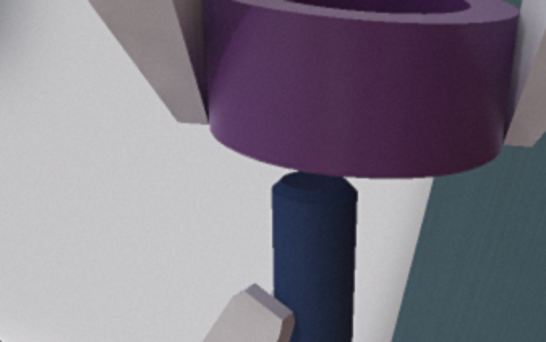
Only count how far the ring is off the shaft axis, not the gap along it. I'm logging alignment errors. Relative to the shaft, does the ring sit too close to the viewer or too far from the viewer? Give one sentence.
It sits too close to the viewer.
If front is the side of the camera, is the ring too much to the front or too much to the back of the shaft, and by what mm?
Too much to the front, 1.4 mm.
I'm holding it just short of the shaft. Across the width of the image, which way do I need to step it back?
To the left.
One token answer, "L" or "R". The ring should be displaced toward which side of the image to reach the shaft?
L
